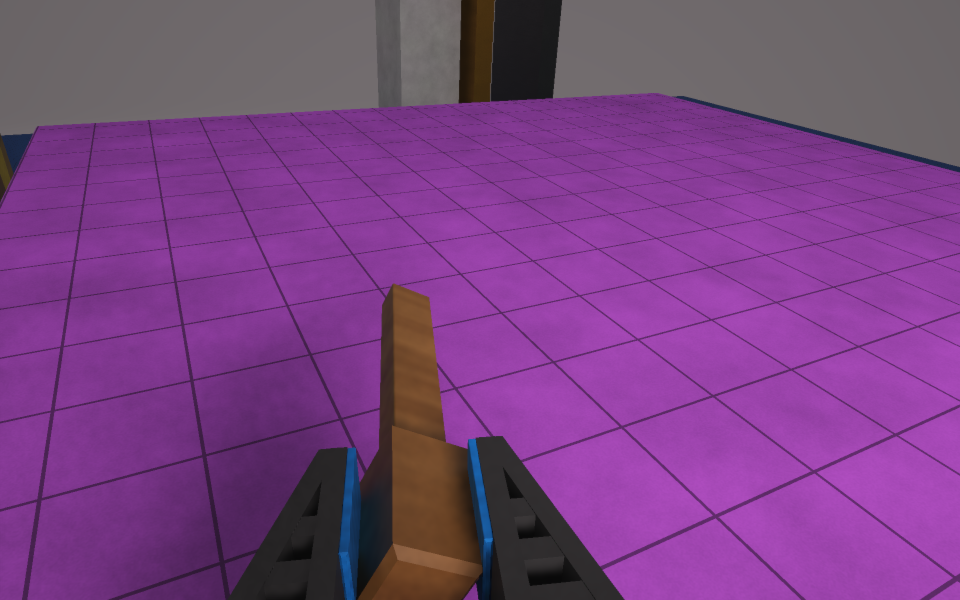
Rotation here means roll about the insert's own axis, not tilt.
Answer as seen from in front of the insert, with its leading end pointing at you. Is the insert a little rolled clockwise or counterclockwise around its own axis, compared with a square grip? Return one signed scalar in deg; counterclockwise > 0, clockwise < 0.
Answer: 27
